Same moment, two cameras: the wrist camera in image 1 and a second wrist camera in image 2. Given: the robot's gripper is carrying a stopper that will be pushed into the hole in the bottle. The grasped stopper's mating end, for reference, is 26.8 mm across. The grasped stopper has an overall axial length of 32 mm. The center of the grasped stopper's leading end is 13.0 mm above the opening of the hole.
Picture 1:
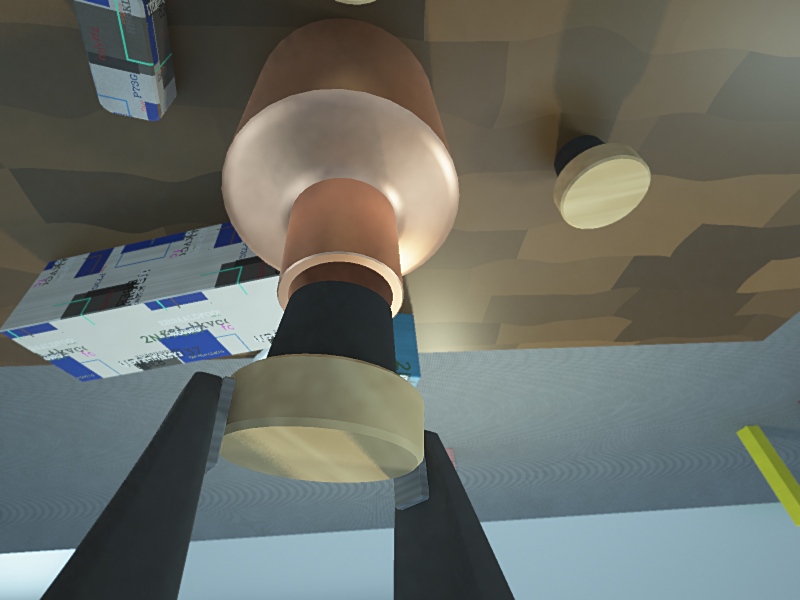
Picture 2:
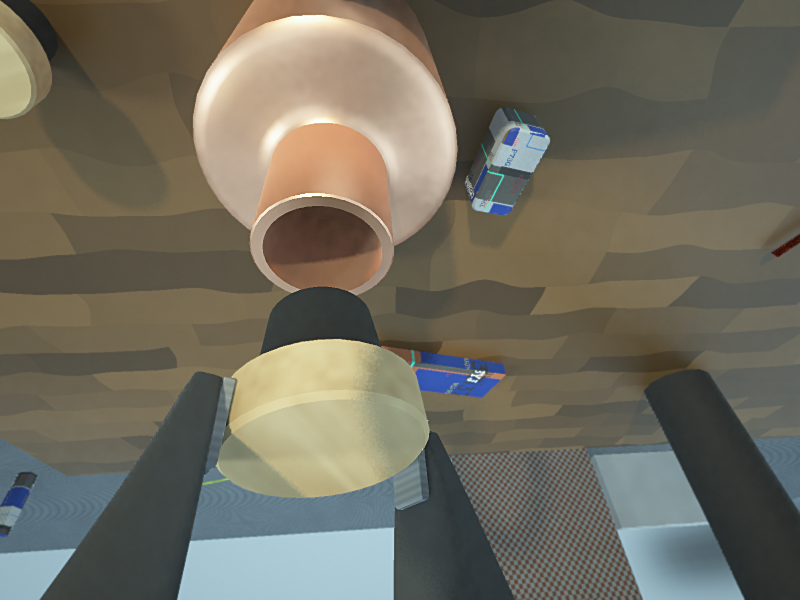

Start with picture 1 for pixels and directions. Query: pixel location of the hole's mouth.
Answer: (341, 299)

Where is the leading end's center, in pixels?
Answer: (340, 313)

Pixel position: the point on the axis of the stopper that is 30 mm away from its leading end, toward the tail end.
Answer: (320, 449)

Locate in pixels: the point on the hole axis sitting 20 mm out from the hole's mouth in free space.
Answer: (339, 363)

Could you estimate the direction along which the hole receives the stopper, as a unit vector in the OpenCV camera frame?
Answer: [-0.07, -0.75, 0.66]

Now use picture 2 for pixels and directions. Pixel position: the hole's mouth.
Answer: (323, 254)

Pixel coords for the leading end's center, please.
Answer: (321, 324)

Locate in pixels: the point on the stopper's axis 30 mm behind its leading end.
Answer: (326, 446)

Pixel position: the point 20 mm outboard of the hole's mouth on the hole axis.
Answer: (318, 321)

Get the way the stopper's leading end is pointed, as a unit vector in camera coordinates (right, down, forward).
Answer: [-0.17, -0.68, 0.71]

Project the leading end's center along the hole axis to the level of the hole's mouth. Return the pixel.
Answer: (324, 283)

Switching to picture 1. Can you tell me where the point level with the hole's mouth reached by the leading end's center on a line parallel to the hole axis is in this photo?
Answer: (342, 272)

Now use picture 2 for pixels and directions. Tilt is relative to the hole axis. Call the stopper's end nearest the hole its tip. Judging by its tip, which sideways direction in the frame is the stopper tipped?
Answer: Left

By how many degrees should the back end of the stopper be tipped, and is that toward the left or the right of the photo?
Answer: 5°, toward the left.

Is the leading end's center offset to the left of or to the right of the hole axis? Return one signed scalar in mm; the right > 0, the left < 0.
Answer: 1

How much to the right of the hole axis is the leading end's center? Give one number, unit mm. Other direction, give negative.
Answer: 1

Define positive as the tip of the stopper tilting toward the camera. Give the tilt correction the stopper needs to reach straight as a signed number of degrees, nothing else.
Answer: 6

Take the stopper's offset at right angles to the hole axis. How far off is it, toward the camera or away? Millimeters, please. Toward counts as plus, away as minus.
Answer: -10 mm

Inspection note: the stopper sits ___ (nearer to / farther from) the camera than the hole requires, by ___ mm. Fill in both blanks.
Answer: Farther from, 10 mm
